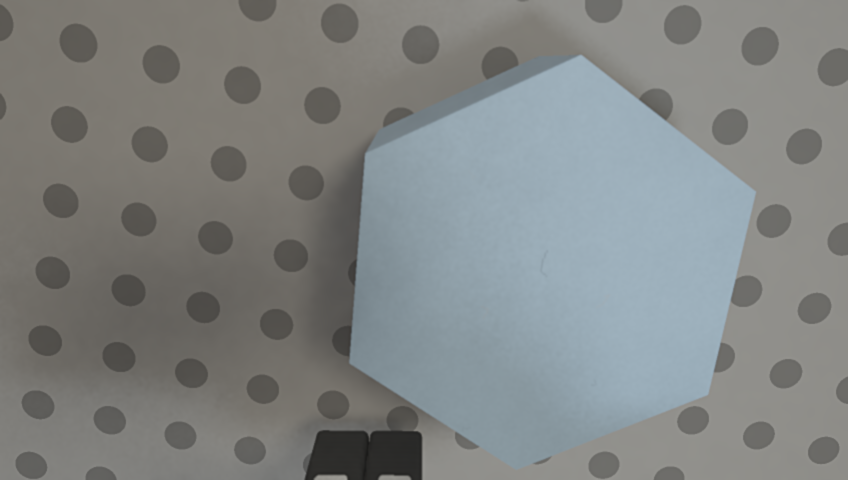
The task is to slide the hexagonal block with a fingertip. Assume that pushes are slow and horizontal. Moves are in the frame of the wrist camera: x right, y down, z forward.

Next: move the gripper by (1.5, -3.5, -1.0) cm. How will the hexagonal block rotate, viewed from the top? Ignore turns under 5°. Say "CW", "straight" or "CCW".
CW

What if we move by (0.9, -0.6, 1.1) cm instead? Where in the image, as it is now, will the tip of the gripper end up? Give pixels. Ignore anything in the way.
(414, 406)
